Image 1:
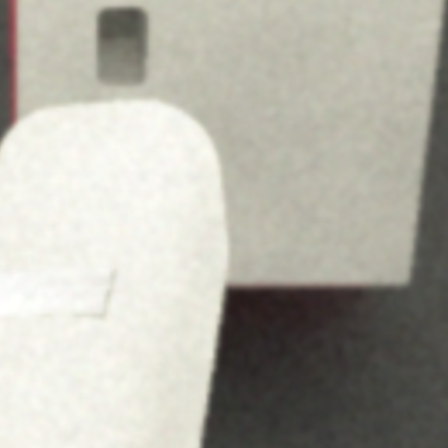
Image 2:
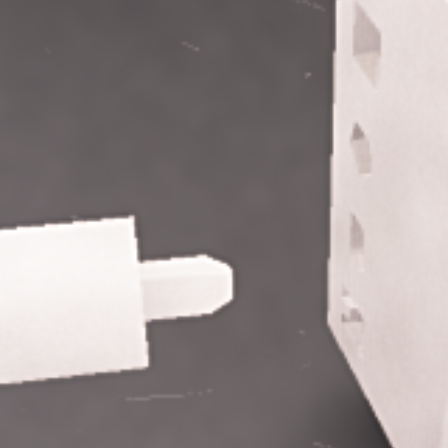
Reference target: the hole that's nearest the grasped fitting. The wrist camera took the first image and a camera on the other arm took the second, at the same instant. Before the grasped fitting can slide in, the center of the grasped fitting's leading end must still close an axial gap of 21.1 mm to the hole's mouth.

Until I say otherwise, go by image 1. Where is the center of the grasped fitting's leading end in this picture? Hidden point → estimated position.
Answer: x=132, y=147
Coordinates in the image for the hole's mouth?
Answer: x=122, y=47
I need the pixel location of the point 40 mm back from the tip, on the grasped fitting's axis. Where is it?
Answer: x=65, y=368
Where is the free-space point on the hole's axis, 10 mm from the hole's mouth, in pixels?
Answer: x=126, y=84
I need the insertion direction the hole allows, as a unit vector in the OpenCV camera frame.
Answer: [0.00, -0.46, 0.89]
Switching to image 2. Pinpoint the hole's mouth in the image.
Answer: x=356, y=242
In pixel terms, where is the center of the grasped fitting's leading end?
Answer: x=231, y=282
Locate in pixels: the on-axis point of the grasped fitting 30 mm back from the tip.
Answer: x=36, y=303
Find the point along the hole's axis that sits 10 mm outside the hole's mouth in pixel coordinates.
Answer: x=297, y=257
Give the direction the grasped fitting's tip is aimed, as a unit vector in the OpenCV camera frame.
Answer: [0.99, -0.11, 0.12]
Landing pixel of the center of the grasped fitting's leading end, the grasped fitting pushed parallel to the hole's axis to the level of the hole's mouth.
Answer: x=356, y=251
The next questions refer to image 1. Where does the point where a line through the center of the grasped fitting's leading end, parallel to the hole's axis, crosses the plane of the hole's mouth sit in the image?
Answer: x=122, y=62
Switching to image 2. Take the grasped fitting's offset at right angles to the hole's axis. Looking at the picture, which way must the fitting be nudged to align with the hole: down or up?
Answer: Up
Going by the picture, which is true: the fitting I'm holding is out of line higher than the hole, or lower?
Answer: lower
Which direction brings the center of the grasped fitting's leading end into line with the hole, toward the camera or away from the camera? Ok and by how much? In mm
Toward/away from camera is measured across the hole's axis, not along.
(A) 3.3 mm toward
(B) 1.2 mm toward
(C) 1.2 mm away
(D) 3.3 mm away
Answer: B
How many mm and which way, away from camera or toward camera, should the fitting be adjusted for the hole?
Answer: 1.2 mm toward the camera.
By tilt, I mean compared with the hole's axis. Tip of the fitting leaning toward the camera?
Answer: Yes
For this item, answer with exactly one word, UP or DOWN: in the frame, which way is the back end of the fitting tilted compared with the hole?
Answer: UP
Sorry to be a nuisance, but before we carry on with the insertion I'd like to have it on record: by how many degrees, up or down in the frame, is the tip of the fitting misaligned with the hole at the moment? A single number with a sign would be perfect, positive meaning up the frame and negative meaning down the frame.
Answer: -8°
